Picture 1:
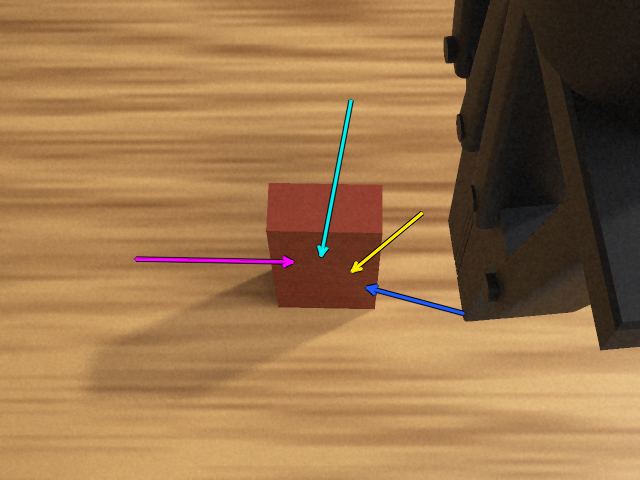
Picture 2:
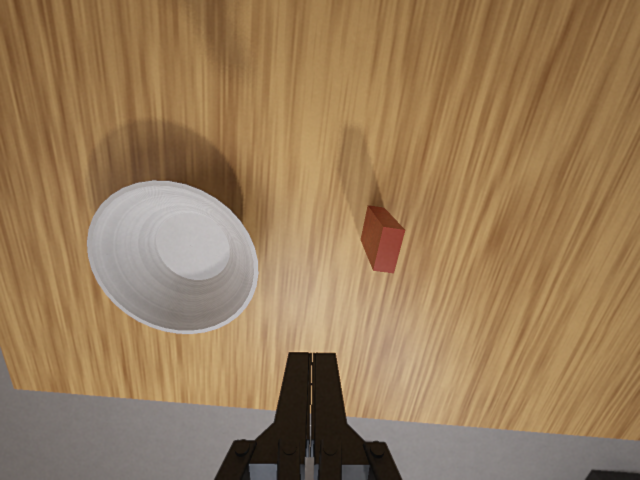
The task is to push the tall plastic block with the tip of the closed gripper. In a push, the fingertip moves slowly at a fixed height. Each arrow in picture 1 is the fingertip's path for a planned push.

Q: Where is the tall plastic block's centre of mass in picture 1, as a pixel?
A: (326, 251)

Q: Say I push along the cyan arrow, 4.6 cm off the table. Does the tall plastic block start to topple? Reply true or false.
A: true
